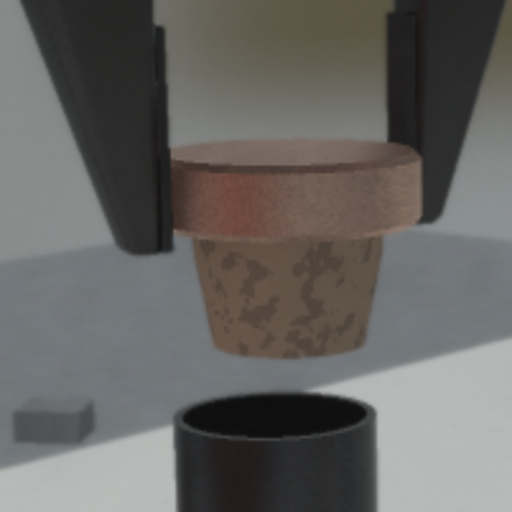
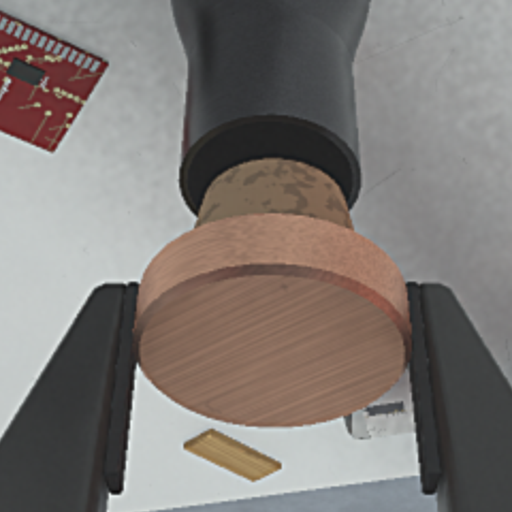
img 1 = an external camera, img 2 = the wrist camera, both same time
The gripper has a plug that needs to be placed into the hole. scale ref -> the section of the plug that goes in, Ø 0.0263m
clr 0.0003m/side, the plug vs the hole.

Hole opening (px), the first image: [274, 414]
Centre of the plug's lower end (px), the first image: [289, 343]
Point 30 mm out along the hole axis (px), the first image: [268, 207]
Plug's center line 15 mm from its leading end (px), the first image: [287, 236]
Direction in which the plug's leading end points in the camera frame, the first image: [0.01, 0.97, 0.24]
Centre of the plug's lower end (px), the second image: [274, 210]
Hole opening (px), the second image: [270, 183]
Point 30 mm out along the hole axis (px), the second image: [269, 334]
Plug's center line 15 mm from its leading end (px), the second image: [273, 289]
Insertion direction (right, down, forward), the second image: [0.00, -0.77, 0.64]
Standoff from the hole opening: 11.6 mm
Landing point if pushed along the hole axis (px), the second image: [274, 156]
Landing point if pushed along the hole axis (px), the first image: [291, 423]
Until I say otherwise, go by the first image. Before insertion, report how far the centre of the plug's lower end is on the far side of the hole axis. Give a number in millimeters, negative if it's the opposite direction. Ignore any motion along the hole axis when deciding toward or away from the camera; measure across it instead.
-5.6
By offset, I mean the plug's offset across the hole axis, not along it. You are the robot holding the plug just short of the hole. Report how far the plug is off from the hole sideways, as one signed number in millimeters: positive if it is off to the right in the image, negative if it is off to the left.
+2.3 mm
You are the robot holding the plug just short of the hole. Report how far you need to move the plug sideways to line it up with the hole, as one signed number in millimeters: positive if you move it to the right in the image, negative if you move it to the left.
-2.3 mm
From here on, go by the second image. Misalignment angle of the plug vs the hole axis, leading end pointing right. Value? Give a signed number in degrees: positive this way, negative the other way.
1
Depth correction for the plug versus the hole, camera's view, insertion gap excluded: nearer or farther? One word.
farther
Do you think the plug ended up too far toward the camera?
Yes
